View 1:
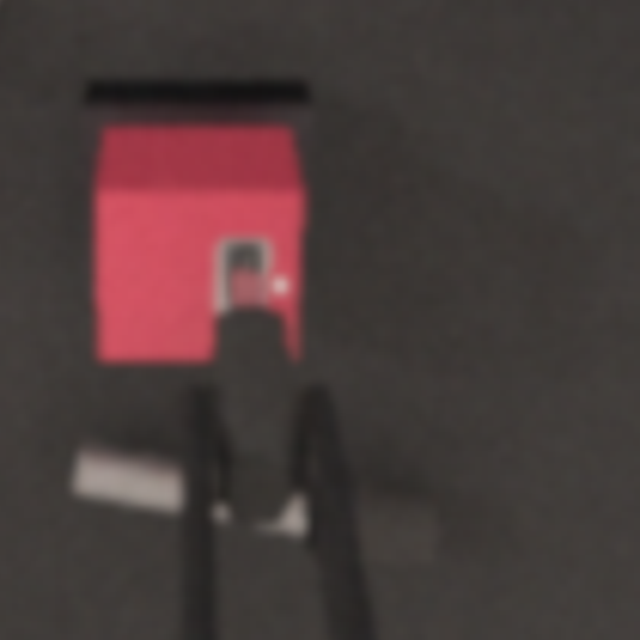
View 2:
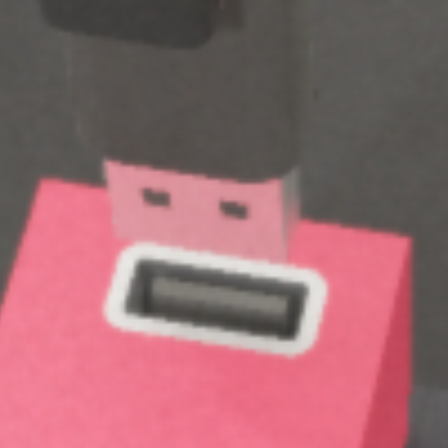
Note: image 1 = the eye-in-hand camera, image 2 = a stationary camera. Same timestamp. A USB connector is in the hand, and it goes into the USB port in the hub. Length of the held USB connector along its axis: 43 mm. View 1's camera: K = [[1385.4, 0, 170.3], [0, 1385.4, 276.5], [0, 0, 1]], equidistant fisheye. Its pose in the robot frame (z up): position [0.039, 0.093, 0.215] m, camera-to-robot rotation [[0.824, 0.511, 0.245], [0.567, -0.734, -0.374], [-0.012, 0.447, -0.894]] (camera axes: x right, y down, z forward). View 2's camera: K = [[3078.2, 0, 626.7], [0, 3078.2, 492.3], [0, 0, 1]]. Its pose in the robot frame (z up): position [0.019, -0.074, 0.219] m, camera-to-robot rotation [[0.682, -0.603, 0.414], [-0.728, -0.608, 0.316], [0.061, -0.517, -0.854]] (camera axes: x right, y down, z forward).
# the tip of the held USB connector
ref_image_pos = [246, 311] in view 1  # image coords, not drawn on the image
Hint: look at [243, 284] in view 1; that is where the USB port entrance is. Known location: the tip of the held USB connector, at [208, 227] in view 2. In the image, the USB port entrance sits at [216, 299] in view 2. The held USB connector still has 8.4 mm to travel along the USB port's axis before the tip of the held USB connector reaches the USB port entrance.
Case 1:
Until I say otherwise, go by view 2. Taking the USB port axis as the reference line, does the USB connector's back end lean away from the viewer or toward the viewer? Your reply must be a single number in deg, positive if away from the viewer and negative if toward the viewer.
0
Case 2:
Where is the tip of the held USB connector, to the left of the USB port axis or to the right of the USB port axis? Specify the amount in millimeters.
0 mm
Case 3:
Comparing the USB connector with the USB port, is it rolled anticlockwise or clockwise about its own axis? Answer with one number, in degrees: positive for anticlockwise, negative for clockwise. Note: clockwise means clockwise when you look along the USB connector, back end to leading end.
0
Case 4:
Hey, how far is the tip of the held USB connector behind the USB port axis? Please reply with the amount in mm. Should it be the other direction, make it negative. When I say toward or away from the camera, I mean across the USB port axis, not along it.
0
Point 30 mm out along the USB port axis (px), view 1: [251, 393]
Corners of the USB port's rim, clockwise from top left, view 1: [226, 244], [262, 244], [259, 323], [224, 323]
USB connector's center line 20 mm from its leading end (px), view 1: [251, 385]
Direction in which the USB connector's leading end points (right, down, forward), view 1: [0.01, -0.44, 0.90]
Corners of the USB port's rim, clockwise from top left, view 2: [137, 256], [311, 284], [296, 342], [120, 314]
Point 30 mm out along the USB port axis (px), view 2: [191, 24]
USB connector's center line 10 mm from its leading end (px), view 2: [199, 137]
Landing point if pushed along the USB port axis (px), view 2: [214, 297]
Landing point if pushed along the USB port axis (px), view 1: [243, 283]
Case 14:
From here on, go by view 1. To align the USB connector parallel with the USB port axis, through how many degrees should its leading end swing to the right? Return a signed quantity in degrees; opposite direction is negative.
0
